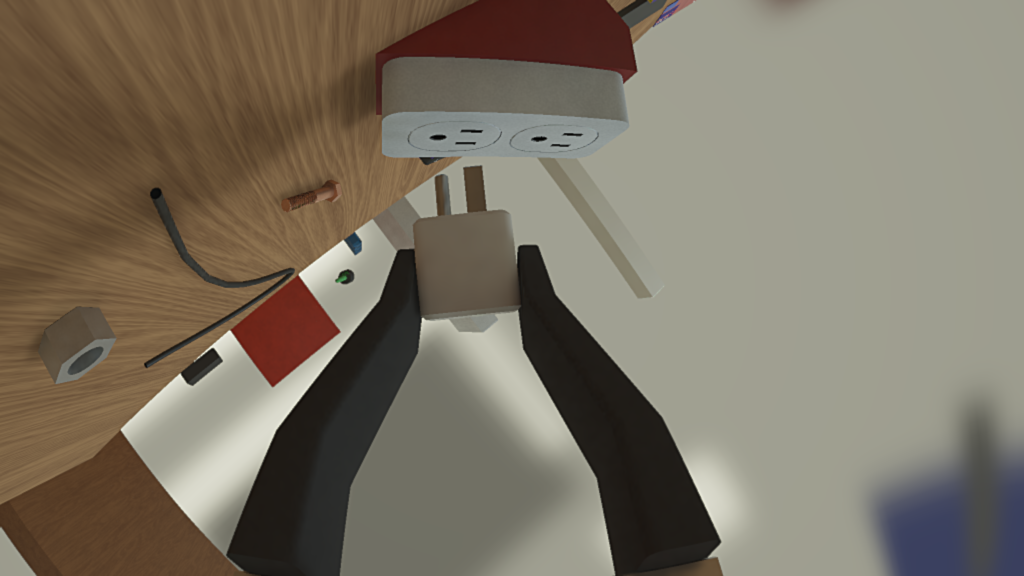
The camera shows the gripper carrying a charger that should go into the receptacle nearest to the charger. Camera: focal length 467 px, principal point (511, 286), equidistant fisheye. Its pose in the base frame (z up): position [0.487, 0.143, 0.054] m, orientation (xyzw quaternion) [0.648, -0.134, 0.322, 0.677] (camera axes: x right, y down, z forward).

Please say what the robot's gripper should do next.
Swing the charger's tail end 2 degrees to the left and 3 degrees away from the viewer, pivoting on its leading end. Twist it 12 degrees clockwise, as seen from its tail end. Shift the charger 1 mm to the left and 4 mm away from the viewer. Then guide it straight in.

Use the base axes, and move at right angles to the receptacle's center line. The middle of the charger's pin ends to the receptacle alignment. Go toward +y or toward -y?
-y

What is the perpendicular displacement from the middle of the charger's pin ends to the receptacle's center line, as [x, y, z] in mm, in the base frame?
[0.1, -4.5, 0.0]

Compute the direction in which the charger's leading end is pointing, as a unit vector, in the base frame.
[0.54, -0.06, -0.84]
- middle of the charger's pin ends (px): (458, 174)
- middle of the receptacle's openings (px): (454, 137)
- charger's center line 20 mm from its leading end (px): (463, 230)
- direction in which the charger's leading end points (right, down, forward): [-0.11, -0.99, 0.08]
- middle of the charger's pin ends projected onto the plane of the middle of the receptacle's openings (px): (456, 133)
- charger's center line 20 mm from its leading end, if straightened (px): (461, 231)
